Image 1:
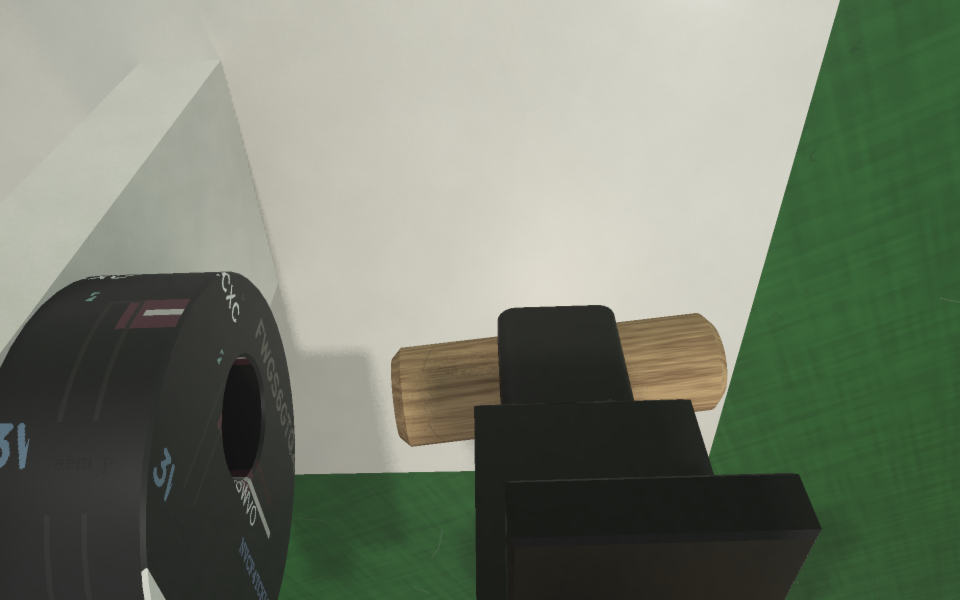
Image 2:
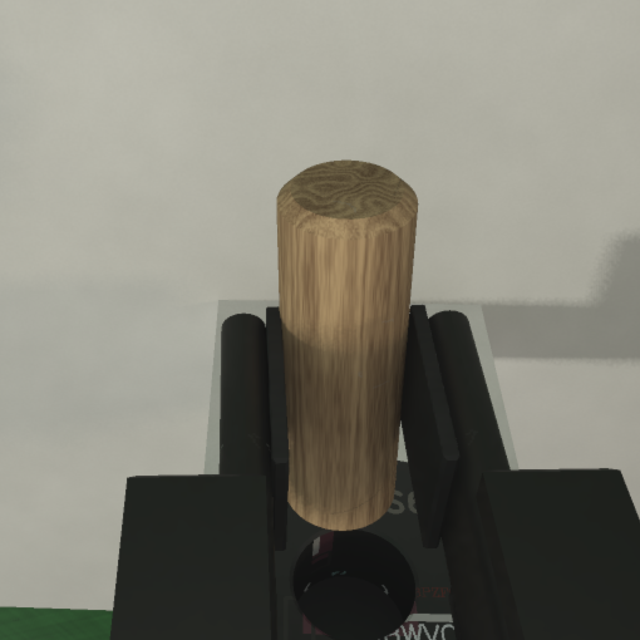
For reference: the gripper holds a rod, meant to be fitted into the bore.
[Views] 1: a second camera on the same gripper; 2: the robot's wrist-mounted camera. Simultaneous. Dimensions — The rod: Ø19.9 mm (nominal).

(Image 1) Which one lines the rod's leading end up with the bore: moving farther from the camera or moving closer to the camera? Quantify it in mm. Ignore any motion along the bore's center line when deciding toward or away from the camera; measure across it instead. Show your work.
Image 1: tip at (396, 398), bore at (245, 417)
Image 2: tip at (339, 492), bore at (354, 581)
Let g be the gap along the axis, d the offset away from image 1's camera, and s the offset downward in image 1
s ≈ -3.0 mm
In image 1 it looks 28.7 mm out along the axis: 0.95 g + 0.32 d = 28.7
In image 2 it looks -4.8 mm across the axis (right is positive): 0.59 d + 0.8 s = -4.8
Solving: g = 31.6 mm, d = -4.1 mm
Answer: 4.1 mm farther
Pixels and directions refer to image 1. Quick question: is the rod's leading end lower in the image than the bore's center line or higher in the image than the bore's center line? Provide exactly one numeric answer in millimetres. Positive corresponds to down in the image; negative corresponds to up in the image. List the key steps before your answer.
Tip at (396, 398), bore at (245, 417)
Gap along the axis ≈ 31.7 mm
Pushed straight in, it lands at (239, 402)
Its miss has a component of 15.1 px up in the image
Scale that way ≈ 4.97 px/mm
Offset = 15.1 / 4.97 = 3.0 mm
Answer: -3.0
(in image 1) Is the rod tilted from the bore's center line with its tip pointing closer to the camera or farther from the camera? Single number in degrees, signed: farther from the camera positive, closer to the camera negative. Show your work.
If it were straight, the rod would be seen about 83° from end-on
It's seen about 85° from end-on
Its tail end leans 85 - 83 = 2° farther from the camera, so its tip points closer to the camera
Answer: -2
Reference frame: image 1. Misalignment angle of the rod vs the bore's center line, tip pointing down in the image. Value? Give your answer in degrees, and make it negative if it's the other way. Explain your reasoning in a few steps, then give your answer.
Tip at (396, 398)
50 mm back along its center line: (641, 368)
If it were straight, that would be at (646, 390)
The difference has a component of 22.3 px up in the image
At about 5.0 px/mm, that's 22.3 / 5.0 = 4.5 mm
Its tail end leans asin(4.5 / 50) = 5° that way, so its tip points down in the image
Answer: +5
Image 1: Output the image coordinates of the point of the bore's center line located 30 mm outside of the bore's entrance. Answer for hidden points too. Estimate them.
(391, 413)
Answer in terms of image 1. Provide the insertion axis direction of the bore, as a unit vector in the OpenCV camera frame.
[-1.00, 0.03, 0.01]
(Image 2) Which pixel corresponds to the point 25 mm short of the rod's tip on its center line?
(341, 392)
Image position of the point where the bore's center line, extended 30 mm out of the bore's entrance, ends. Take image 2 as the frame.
(365, 495)
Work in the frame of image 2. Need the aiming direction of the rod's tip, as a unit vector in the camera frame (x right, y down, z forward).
[0.04, 0.81, 0.59]
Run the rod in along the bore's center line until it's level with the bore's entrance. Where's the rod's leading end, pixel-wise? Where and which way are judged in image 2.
(329, 582)
